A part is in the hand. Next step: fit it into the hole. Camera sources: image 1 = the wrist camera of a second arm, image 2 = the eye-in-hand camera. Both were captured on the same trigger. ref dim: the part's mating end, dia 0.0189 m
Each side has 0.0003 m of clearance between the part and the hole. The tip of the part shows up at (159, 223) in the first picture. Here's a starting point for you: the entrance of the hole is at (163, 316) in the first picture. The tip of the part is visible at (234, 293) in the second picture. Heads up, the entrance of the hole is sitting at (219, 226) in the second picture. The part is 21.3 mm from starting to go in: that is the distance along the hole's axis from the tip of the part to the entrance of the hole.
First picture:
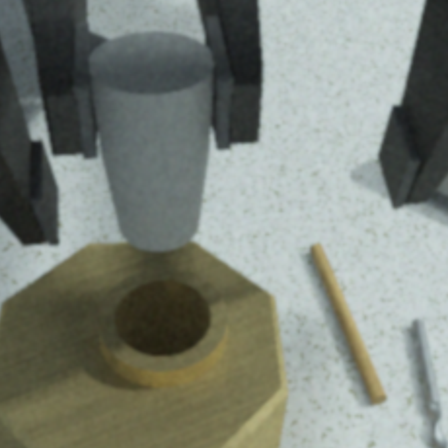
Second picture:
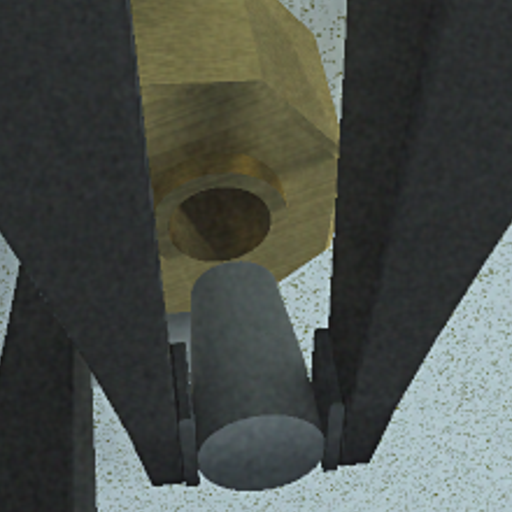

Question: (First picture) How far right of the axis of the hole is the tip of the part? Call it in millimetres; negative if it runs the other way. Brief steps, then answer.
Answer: Tip at (159, 223), hole at (163, 316)
Gap along the axis ≈ 21.3 mm
Pushed straight in, it lands at (161, 296)
Its miss has a component of 0.9 px left
Scale that way ≈ 4.92 px/mm
Offset = 0.9 / 4.92 = 0.2 mm
Final answer: -0.2
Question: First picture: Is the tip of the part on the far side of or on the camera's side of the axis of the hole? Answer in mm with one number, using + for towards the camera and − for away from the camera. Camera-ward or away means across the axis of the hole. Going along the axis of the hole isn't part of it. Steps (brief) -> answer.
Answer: The first picture: tip at (159, 223), hole at (163, 316)
The second picture: tip at (234, 293), hole at (219, 226)
Let g be the gap along the axis, d the offset away from the first picture's camera, and s the offset to the right in the first picture
s ≈ -0.2 mm
In the first picture it looks 17.3 mm out along the axis: 0.62 g + 0.79 d = 17.3
In the second picture it looks 11.6 mm out along the axis: 0.72 g - 0.69 d + 0.09 s = 11.6
Solving: g = 21.2 mm, d = 5.3 mm
Final answer: -5.3
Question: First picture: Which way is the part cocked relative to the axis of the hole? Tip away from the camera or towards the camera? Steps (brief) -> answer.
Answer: If it were straight, the part would be seen about 45° from end-on
It's seen about 48° from end-on
Its rear end leans 48 - 45 = 3° away from the camera, so its tip points towards the camera
Final answer: towards
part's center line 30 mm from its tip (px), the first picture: (152, 85)
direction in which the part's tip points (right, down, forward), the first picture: [-0.02, 0.77, 0.64]
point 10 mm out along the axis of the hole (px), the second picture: (226, 265)
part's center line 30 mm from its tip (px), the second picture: (257, 431)
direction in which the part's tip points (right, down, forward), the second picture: [-0.13, -0.80, 0.58]
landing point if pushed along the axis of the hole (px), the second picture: (219, 205)
